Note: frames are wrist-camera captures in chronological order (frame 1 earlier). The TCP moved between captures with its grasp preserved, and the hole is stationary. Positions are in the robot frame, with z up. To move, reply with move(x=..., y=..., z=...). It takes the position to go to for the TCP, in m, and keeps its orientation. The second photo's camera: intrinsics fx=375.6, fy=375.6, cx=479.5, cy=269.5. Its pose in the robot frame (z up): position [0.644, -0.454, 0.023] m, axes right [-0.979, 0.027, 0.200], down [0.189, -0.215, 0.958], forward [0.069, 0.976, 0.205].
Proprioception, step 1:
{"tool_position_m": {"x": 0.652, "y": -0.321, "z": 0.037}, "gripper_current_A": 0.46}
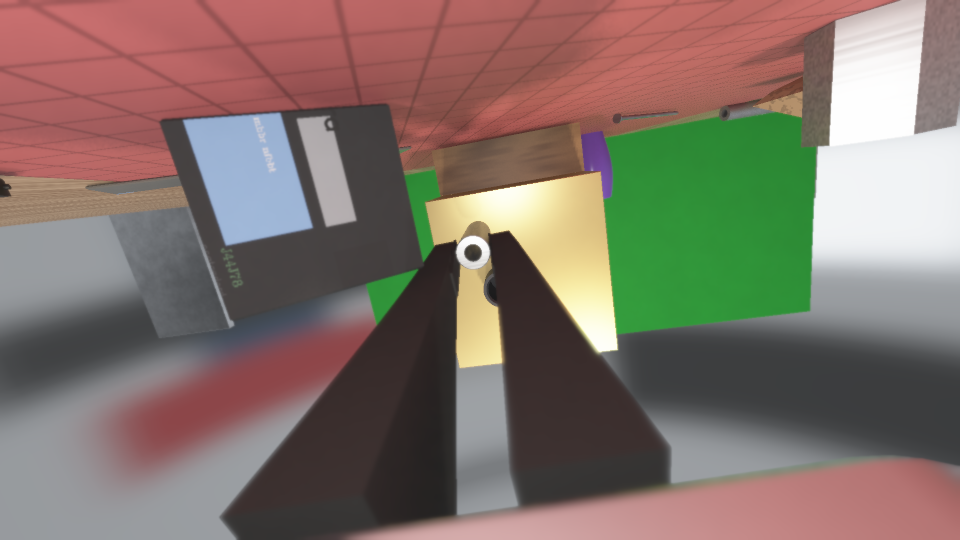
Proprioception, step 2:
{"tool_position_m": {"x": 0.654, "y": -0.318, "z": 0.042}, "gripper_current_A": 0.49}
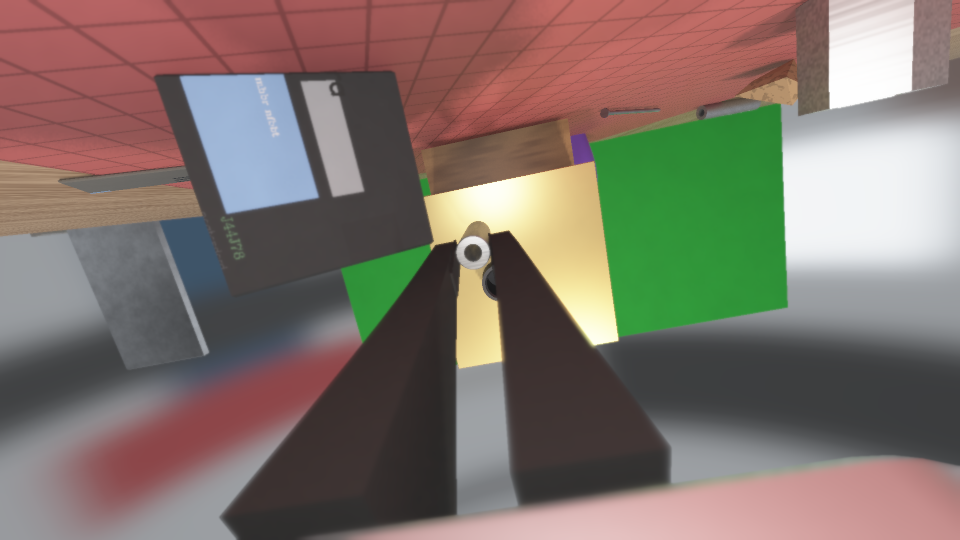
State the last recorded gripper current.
0.49 A
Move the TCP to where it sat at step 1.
move(x=0.652, y=-0.321, z=0.037)
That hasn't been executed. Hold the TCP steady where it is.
move(x=0.654, y=-0.318, z=0.042)
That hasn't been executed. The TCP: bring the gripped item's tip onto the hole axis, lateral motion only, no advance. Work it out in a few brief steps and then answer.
Now at {"x": 0.654, "y": -0.318, "z": 0.042}
Move by {"x": -0.006, "y": 0.000, "z": 0.026}
x: 0.654 - 0.006 = 0.648
y: -0.318 + 0.000 = -0.318
z: 0.042 + 0.026 = 0.068
Answer: move(x=0.648, y=-0.318, z=0.068)
